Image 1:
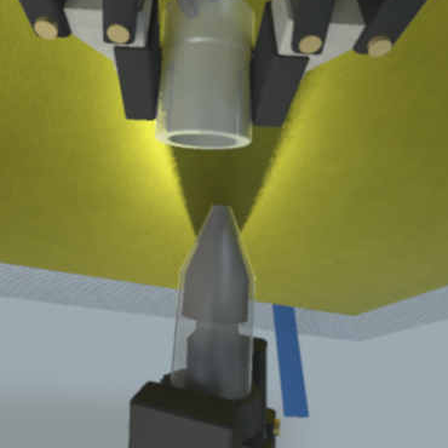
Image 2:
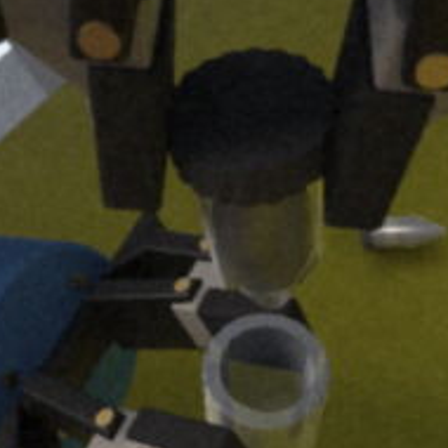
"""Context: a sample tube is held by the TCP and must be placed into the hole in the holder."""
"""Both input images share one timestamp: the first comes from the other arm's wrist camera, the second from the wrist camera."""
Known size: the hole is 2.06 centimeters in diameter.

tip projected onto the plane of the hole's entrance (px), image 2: [268, 342]
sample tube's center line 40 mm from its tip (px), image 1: [211, 364]

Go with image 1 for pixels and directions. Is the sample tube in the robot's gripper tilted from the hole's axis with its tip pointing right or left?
right
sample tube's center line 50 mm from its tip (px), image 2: [249, 114]
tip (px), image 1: [221, 206]
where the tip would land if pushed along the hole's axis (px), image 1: [224, 140]
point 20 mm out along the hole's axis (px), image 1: [199, 210]
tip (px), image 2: [272, 298]
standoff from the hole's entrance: 19 mm
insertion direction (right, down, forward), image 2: [0.03, 0.54, 0.84]
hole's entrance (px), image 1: [202, 141]

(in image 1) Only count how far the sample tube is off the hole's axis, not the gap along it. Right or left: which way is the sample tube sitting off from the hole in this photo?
right

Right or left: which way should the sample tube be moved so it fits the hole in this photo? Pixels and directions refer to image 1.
left

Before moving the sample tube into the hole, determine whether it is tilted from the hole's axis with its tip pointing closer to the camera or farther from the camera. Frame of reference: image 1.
farther

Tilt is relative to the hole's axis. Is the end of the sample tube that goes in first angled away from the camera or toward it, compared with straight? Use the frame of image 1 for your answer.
away
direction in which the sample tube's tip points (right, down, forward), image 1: [0.08, -0.97, 0.24]
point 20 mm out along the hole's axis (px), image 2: [270, 322]

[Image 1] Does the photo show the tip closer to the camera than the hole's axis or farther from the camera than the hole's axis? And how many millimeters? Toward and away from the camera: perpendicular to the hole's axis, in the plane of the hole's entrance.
closer, 2 mm
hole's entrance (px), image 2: [266, 367]
